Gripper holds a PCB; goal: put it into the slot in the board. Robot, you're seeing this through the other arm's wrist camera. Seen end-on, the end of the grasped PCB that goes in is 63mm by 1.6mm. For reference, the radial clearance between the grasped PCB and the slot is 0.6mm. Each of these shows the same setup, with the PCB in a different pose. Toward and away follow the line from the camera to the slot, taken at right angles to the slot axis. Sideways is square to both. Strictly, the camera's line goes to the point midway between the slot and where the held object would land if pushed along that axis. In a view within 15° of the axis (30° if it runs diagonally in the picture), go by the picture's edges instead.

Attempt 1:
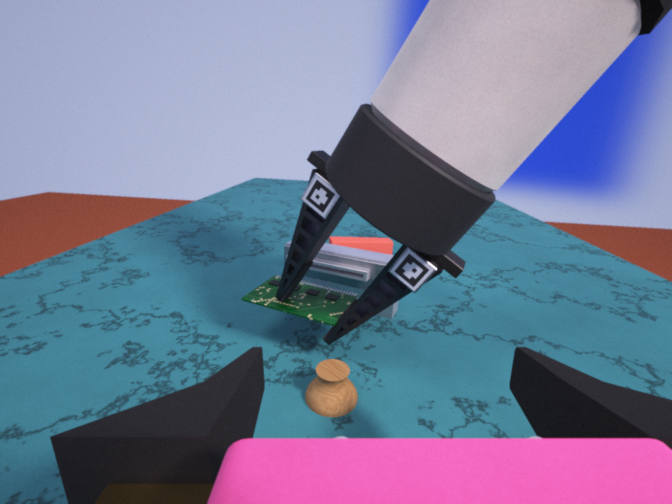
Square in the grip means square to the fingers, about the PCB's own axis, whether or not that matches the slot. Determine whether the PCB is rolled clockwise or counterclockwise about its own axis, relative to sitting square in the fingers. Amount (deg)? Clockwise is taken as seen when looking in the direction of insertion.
Counterclockwise, 30°
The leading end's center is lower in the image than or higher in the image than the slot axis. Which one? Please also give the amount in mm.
Lower, 5.5 mm
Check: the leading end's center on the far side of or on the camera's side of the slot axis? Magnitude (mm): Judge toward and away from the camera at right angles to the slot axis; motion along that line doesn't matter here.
Camera's side, 4.2 mm
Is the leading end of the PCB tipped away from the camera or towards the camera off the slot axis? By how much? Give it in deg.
0°
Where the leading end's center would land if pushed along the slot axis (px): [332, 271]
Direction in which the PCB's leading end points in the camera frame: [0.38, -0.31, 0.87]

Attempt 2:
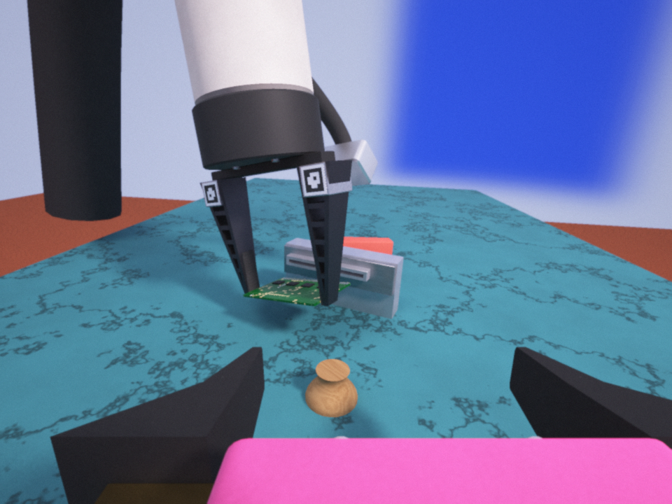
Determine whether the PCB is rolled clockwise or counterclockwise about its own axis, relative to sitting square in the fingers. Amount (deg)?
0°
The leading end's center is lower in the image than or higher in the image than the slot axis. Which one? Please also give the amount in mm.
Lower, 3.1 mm
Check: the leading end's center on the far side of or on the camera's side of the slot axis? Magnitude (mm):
Far side, 2.3 mm
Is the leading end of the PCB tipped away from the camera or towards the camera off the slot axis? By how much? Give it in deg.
Towards, 7°
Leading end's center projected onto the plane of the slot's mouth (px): [324, 272]
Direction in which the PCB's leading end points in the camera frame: [0.56, -0.24, 0.79]

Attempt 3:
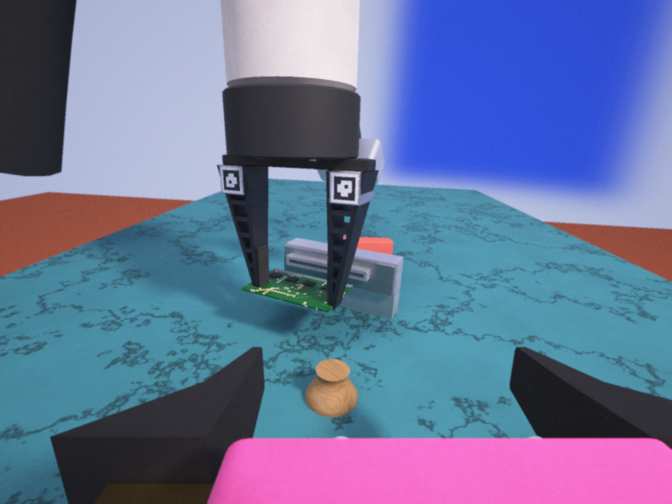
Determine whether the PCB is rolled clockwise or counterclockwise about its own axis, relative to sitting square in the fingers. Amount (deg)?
Clockwise, 2°
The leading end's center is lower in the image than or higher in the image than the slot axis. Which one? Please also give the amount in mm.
Lower, 0.4 mm
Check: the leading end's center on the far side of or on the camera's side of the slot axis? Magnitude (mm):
Far side, 0.4 mm
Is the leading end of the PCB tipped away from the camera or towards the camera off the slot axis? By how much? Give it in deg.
0°
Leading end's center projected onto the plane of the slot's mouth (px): [324, 268]
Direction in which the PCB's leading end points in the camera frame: [0.41, -0.28, 0.87]

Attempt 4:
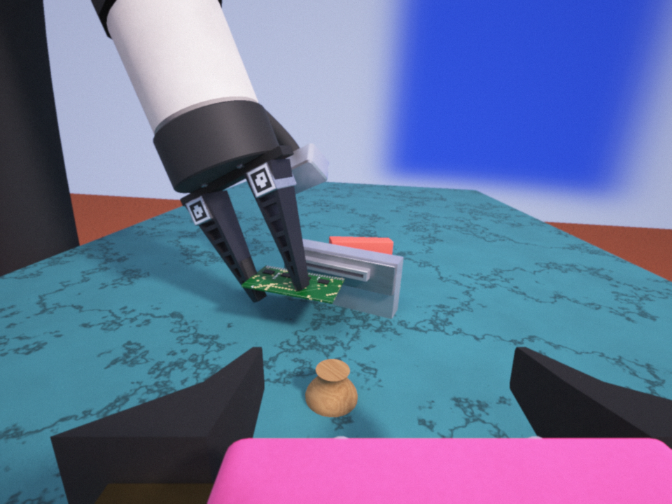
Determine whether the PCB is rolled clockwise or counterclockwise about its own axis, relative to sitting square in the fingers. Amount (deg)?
Clockwise, 29°
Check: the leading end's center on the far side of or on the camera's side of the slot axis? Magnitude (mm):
Far side, 10.5 mm
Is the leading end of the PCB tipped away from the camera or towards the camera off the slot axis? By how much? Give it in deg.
Away, 9°
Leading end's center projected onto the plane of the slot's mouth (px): [310, 268]
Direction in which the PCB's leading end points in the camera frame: [0.22, -0.29, 0.93]

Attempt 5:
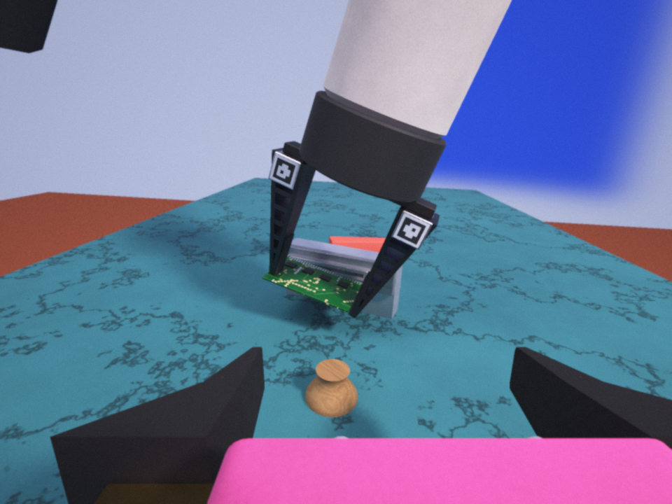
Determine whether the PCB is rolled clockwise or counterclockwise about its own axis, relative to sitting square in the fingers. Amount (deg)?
Counterclockwise, 7°
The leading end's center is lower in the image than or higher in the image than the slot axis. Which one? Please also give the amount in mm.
Lower, 1.9 mm
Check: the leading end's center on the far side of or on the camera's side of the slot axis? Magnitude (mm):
Camera's side, 2.1 mm
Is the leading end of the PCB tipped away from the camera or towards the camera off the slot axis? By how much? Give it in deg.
Away, 1°
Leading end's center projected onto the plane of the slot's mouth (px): [327, 268]
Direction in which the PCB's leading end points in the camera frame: [0.33, -0.35, 0.88]

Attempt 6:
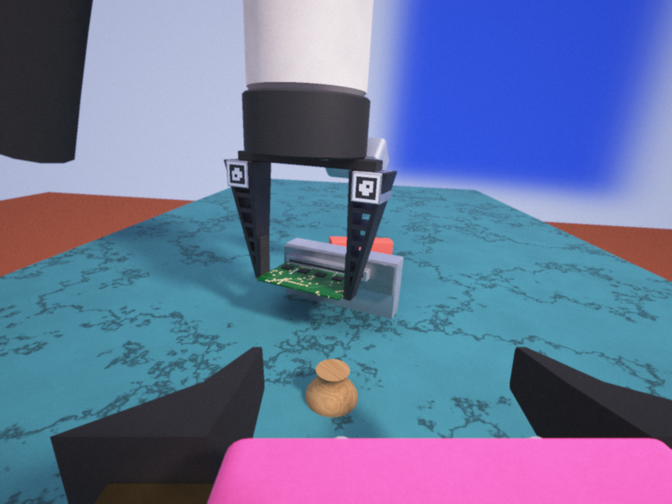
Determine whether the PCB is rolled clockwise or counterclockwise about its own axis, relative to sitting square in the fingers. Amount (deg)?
0°
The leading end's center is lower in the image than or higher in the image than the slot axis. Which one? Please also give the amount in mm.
0.0 mm
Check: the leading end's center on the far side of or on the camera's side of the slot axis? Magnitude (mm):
0.0 mm
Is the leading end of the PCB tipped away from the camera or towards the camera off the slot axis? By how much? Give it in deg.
0°
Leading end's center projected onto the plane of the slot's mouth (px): [324, 268]
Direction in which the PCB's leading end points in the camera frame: [0.41, -0.28, 0.87]

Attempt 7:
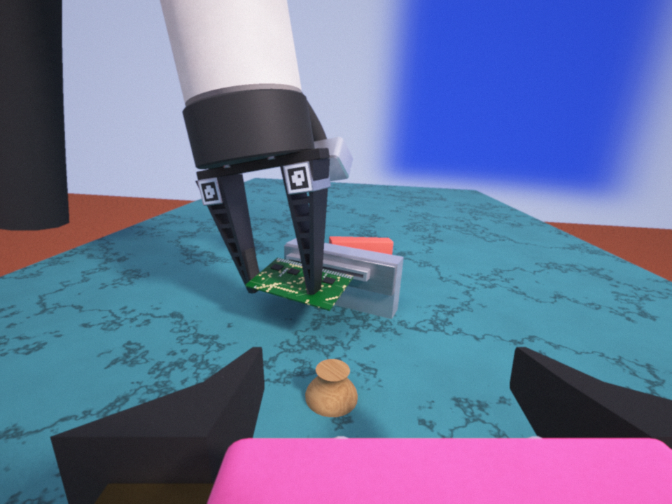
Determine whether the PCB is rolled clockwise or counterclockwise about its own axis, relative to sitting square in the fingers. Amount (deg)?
Clockwise, 15°
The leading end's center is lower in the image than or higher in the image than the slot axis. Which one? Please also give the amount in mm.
Higher, 5.3 mm
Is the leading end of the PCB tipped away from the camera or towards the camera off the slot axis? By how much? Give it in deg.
Towards, 7°
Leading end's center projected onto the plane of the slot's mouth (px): [321, 262]
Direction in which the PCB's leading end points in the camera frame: [0.40, -0.45, 0.80]

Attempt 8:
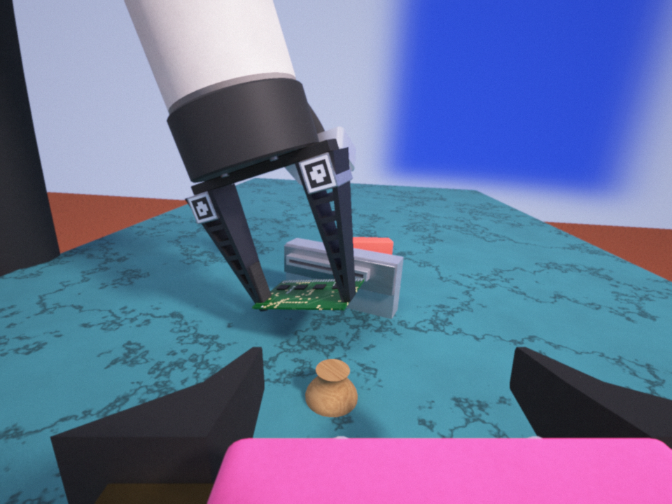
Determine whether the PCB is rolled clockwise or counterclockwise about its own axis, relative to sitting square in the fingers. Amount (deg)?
Clockwise, 6°
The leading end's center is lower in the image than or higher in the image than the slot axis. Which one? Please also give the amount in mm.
Lower, 6.0 mm
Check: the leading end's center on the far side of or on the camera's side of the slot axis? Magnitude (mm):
Camera's side, 8.2 mm
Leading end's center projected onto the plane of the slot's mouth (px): [336, 268]
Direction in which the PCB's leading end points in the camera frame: [0.36, -0.34, 0.87]
